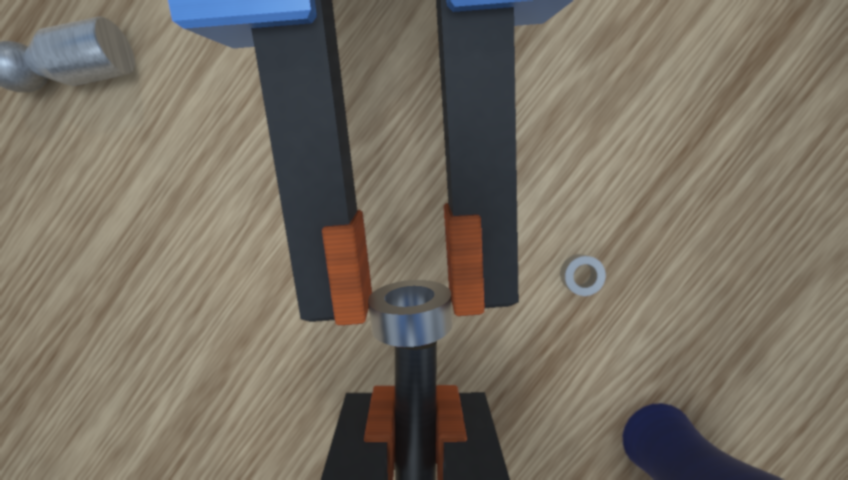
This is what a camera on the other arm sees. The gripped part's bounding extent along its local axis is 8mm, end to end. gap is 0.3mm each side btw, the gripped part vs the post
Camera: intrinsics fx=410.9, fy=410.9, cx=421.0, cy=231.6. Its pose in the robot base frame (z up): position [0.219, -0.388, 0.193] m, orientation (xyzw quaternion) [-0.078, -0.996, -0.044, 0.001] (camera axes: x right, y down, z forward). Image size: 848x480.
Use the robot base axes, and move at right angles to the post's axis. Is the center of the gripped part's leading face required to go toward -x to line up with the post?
yes
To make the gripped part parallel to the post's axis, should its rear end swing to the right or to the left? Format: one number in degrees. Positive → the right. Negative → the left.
5
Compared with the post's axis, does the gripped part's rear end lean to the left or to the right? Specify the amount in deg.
left, 5°
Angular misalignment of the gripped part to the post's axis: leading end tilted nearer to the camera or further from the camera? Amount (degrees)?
further, 10°
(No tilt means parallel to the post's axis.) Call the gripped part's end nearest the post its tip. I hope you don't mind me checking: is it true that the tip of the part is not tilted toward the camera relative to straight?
Yes
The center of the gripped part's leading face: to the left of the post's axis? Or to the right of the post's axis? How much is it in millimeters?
left, 0.8 mm
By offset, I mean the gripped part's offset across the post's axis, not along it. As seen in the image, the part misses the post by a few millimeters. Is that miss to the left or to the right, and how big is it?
To the left, 0.8 mm
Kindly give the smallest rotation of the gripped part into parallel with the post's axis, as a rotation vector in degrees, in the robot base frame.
[10, -2, -5]
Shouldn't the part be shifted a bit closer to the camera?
No
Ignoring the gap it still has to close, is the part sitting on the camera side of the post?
Yes
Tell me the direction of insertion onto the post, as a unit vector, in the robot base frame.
[0.16, 0.99, 0.00]
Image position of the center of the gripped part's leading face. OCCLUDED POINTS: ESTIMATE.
(412, 326)
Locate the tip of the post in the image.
(415, 341)
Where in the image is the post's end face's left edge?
(394, 341)
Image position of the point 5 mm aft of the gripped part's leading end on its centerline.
(410, 305)
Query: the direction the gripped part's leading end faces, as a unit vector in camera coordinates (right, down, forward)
[0.08, 0.96, 0.26]
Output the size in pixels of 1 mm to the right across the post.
4.0
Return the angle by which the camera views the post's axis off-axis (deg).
70°
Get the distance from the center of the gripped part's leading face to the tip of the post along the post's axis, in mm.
6.8 mm
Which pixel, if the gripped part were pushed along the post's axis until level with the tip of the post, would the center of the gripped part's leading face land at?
(412, 355)
